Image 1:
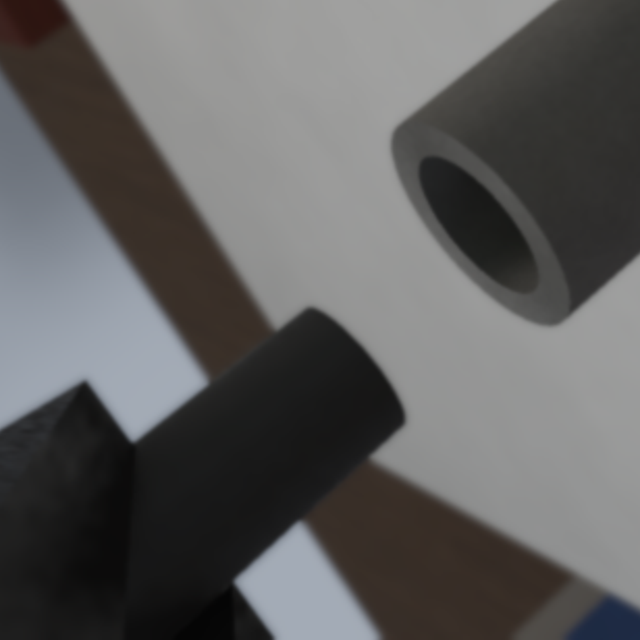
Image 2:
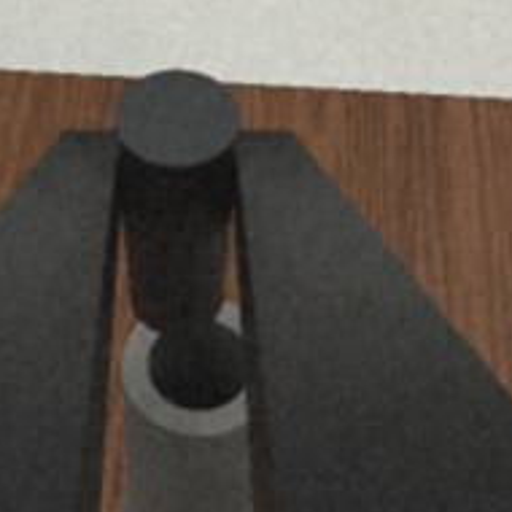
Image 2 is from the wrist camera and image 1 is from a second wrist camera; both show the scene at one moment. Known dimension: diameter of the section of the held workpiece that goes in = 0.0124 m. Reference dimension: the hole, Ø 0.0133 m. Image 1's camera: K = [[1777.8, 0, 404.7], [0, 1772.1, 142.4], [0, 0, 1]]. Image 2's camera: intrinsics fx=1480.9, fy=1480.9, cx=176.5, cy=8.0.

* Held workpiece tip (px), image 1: (354, 367)
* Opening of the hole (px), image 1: (477, 225)
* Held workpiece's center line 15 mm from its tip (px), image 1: (200, 497)
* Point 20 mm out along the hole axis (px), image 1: (280, 389)
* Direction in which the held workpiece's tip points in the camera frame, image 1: [0.73, -0.58, 0.35]
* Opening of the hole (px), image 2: (199, 363)
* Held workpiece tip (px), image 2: (176, 294)
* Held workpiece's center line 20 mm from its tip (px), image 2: (176, 194)
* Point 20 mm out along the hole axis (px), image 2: (201, 275)
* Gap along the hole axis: 14 mm
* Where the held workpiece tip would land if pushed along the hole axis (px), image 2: (176, 356)
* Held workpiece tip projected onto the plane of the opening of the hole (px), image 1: (488, 253)
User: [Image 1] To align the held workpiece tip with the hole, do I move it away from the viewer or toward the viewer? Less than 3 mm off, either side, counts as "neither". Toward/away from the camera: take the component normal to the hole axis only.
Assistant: neither
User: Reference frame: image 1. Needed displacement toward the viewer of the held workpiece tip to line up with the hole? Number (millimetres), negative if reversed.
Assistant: 2
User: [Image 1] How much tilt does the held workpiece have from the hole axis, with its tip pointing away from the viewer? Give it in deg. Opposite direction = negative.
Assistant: 0.0
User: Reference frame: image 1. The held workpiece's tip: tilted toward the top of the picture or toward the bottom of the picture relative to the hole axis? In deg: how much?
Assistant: 0.0°
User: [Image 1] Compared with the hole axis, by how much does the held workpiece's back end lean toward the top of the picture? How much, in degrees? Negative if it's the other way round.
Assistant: 0.0
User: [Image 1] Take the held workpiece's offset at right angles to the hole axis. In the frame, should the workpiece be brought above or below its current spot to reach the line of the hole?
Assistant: Above
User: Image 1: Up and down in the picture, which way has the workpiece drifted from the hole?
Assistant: Down
